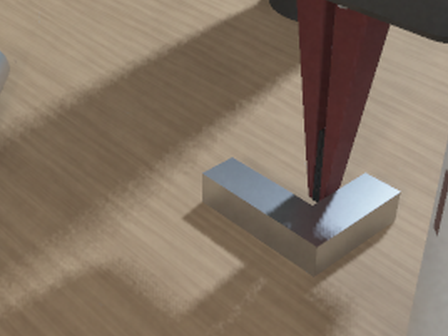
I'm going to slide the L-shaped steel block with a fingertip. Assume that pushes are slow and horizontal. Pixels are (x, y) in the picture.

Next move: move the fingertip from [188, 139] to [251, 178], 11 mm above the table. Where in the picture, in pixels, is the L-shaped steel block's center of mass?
[299, 213]

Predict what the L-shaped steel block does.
It slides along with almost no turn.
